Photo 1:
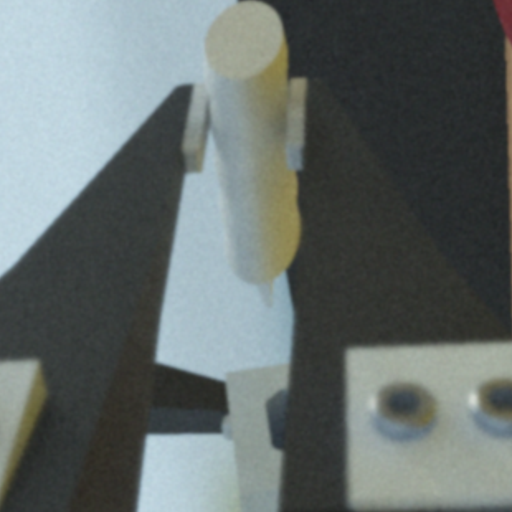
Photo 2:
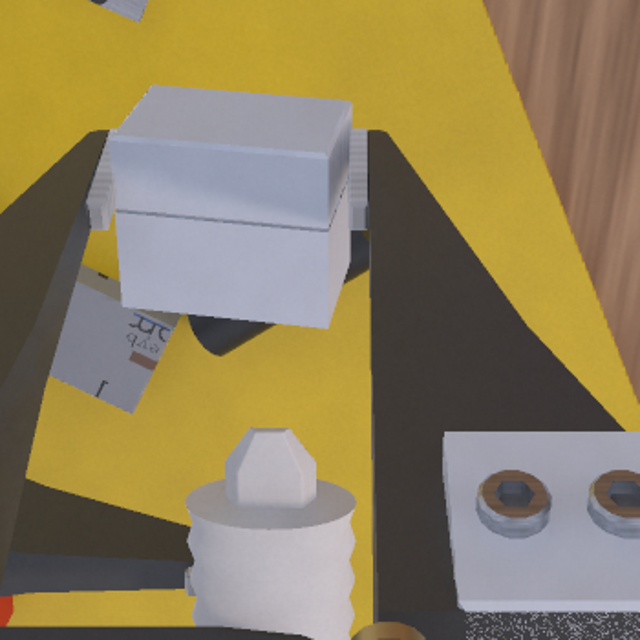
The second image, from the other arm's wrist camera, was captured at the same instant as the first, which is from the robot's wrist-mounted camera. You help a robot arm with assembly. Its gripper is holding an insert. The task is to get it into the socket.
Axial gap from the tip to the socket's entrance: 23 mm
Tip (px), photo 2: [269, 430]
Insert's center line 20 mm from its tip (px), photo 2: [271, 540]
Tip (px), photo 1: [268, 297]
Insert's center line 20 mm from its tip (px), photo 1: [258, 191]
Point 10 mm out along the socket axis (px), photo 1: [276, 377]
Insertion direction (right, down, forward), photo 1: [0.03, 0.86, 0.51]
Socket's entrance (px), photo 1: [280, 422]

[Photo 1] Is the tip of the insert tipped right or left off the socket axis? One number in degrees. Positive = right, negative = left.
0

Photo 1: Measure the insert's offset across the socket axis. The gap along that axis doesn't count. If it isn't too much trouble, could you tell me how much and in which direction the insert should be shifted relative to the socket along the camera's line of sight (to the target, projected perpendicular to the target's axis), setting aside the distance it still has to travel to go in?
3 mm toward the camera

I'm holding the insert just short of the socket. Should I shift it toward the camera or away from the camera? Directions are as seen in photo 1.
I should shift it toward the camera.
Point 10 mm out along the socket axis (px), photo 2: [241, 347]

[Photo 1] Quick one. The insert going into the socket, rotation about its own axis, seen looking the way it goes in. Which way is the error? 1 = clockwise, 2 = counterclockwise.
1
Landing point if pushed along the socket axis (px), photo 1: [278, 406]
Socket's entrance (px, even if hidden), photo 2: [239, 283]
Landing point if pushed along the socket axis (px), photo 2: [266, 286]
